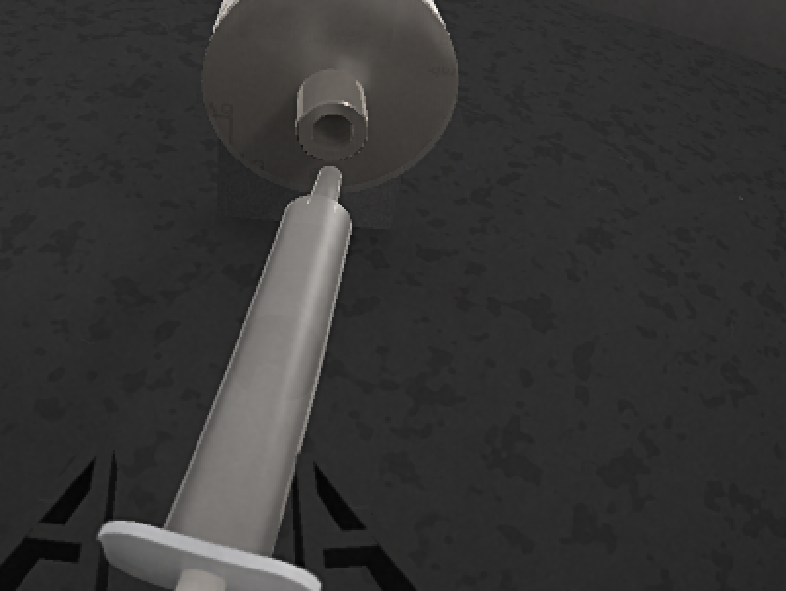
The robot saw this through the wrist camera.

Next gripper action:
Tilt the gripped syringe's back end 9 deg right and 3 deg away from the camera, pivoting on its leading end. Move the gripped syringe 4 mm toward the camera. Then guide it straight in.
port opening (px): (332, 132)
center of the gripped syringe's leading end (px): (330, 175)
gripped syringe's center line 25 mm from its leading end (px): (305, 264)
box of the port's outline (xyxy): [311, 114, 353, 150]
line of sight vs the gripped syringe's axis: 33 deg
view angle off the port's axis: 32 deg
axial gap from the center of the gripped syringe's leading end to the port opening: 8 mm
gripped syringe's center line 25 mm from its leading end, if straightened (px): (331, 272)
